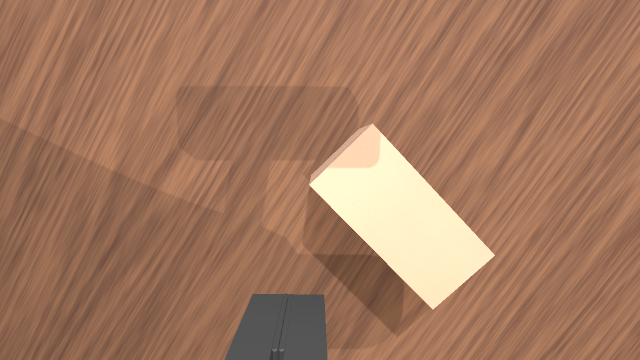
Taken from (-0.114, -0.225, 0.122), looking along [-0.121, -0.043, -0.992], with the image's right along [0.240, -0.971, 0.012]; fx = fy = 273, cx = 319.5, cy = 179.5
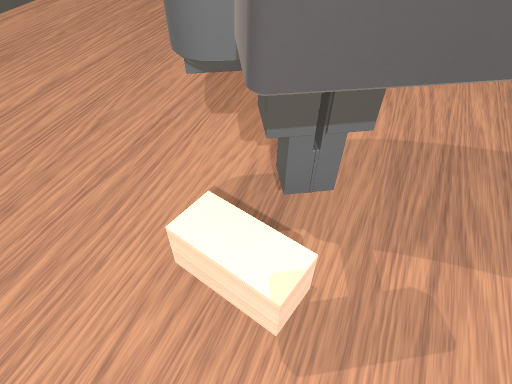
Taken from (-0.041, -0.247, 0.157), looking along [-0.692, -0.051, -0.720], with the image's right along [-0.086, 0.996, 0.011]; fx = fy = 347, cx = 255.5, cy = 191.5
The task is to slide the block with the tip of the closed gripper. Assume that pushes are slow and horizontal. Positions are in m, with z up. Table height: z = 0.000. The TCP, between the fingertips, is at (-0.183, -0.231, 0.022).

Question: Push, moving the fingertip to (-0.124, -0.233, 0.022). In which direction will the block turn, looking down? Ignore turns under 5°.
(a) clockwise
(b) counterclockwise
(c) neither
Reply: a
